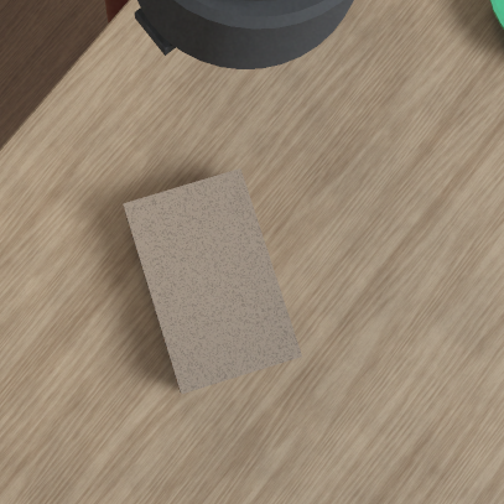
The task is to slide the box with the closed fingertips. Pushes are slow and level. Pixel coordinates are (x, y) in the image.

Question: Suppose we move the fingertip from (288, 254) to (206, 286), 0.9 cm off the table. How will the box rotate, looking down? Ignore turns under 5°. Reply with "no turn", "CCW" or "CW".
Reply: no turn
